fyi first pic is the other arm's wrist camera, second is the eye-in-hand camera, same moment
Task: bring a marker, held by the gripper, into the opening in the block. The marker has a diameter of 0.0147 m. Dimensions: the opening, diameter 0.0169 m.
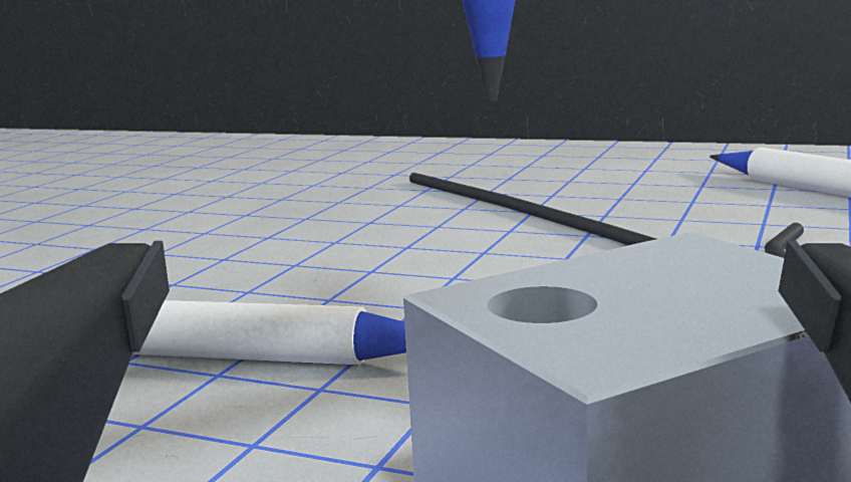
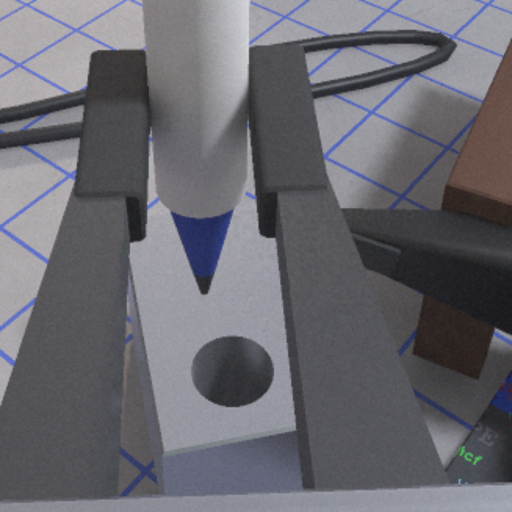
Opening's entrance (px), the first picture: (541, 303)
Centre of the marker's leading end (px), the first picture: (491, 100)
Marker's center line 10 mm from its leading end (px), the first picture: (489, 31)
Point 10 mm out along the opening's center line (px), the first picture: (540, 241)
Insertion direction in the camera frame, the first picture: [0.05, 0.96, 0.27]
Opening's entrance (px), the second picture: (232, 370)
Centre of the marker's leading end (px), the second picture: (204, 291)
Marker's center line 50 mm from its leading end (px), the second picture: (197, 67)
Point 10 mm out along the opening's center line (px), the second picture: (232, 340)
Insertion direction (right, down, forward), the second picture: [0.01, 0.79, 0.62]
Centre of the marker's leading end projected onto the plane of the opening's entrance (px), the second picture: (207, 393)
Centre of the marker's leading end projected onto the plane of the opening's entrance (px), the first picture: (497, 298)

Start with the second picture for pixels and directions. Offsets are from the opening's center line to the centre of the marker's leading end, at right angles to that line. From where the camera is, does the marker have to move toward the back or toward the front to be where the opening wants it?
back

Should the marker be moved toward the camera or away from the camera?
away from the camera

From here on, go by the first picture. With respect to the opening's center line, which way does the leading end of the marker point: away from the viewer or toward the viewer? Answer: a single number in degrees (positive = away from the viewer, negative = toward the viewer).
0
